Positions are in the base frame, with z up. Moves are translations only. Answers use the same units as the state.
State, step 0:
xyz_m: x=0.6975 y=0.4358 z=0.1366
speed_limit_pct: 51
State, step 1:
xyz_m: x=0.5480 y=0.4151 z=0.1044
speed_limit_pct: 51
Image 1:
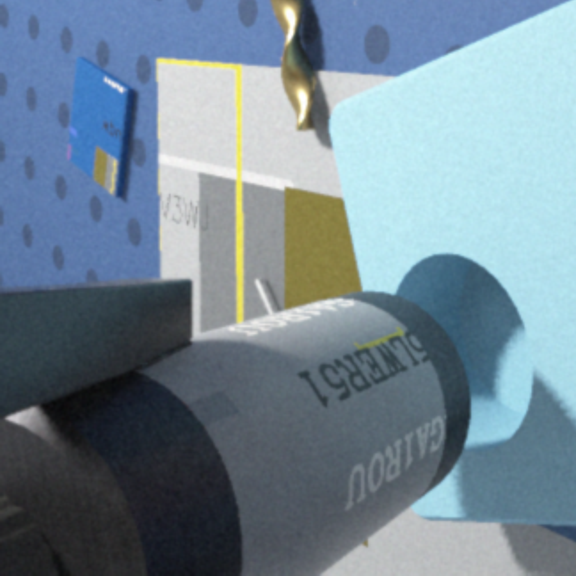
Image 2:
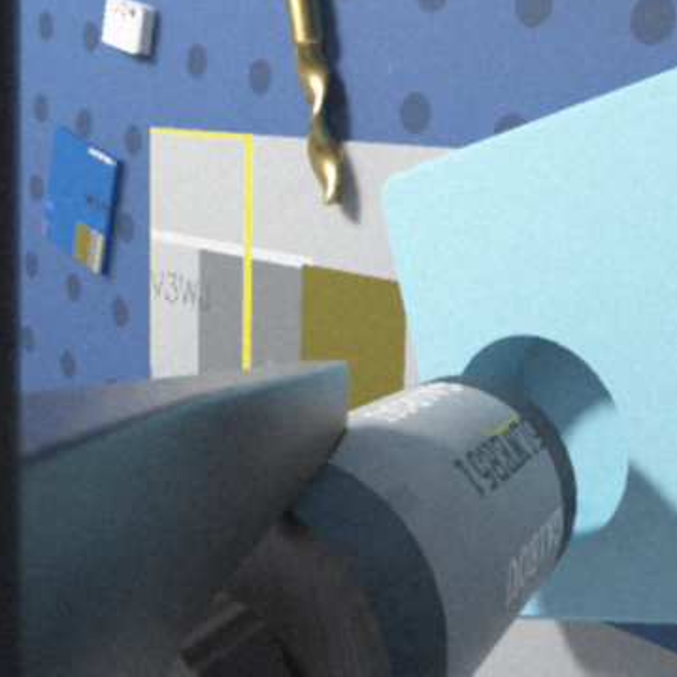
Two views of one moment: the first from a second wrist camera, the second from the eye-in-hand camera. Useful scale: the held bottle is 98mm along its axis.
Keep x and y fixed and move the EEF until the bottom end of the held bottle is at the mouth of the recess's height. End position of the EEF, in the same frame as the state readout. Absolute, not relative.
x=0.5480 y=0.4151 z=0.0809
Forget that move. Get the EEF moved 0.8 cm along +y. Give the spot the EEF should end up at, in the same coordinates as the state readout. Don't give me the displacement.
x=0.5480 y=0.4231 z=0.1044
